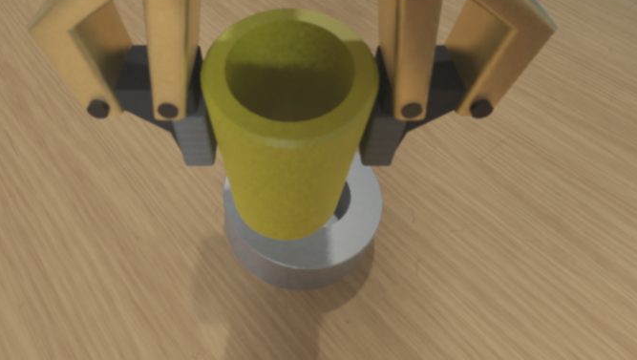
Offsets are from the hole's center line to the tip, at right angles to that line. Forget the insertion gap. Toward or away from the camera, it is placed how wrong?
Too much toward the camera

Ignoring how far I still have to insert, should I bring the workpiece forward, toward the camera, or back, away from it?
I should bring it back.

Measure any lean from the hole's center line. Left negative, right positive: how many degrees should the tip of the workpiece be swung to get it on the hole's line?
-2°

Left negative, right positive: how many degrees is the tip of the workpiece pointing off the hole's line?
2°

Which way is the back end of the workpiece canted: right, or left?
It's canted left.

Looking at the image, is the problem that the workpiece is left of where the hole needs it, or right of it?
It's left of it.

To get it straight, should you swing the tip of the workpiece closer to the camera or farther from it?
closer
